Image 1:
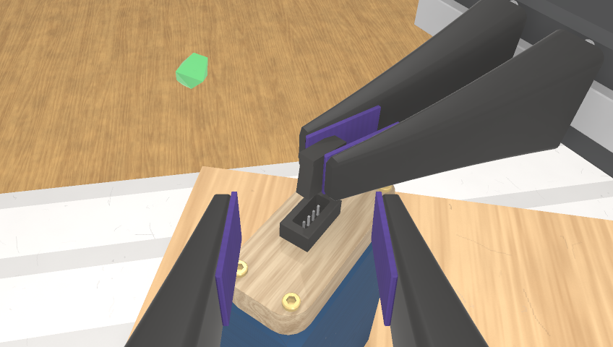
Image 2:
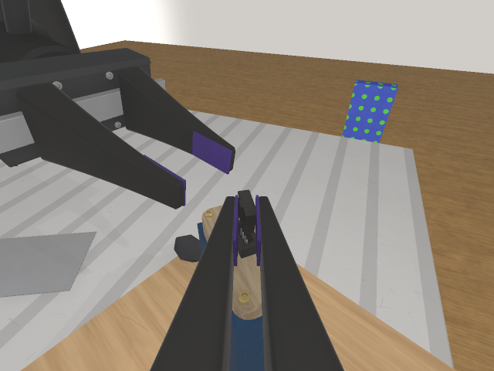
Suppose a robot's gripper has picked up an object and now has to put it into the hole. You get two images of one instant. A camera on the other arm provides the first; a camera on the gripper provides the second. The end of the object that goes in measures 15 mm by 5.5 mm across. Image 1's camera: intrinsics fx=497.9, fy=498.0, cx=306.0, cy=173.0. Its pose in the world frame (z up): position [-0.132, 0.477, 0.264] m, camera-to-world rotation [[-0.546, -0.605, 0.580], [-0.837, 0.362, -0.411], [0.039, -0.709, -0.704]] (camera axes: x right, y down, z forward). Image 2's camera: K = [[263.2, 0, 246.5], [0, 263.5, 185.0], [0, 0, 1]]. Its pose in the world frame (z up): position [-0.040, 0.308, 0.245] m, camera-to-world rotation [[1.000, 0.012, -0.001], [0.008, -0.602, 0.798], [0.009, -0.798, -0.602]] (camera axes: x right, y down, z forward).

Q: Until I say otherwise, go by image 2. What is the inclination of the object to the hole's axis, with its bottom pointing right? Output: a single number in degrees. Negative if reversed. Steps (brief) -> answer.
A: Bottom at (245, 222)
10 mm back along its center line: (246, 210)
If it were straight, that would be at (245, 208)
The difference has a component of 1.1 px right
At about 1.97 px/mm, that's 1.1 / 1.97 = 0.6 mm
Its top leans asin(0.6 / 10) = 3° that way, so its bottom points left
Final answer: -3
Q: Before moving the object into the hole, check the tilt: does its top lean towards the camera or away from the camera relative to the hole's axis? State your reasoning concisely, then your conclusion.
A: Bottom at (245, 222)
10 mm back along its center line: (246, 210)
If it were straight, that would be at (245, 208)
The difference has a component of 1.9 px towards the camera
At about 1.33 px/mm, that's 1.9 / 1.33 = 1.4 mm
Its top leans asin(1.4 / 10) = 8° that way, so its bottom points away from the camera
Final answer: Towards
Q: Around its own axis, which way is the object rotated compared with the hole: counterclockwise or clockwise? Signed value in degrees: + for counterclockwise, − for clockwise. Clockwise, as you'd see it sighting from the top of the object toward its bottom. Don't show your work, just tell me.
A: -8
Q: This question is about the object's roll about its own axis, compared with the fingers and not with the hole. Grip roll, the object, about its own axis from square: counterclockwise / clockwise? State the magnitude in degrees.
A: 14 deg counterclockwise
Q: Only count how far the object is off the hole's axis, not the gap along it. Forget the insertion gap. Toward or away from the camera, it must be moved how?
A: Away from the camera
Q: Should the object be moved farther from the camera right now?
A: Yes
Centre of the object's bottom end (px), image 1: (316, 187)
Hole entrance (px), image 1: (311, 210)
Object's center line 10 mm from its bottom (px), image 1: (320, 163)
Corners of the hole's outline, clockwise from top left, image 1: (316, 193), (330, 201), (306, 229), (291, 220)
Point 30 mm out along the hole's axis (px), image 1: (316, 145)
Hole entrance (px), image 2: (244, 232)
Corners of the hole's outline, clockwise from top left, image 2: (234, 224), (243, 222), (254, 240), (244, 244)
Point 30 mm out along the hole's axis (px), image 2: (244, 190)
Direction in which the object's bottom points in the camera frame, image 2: [-0.07, 0.70, 0.71]
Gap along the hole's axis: 10.0 mm
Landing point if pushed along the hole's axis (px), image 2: (245, 235)
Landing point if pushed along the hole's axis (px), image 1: (314, 206)
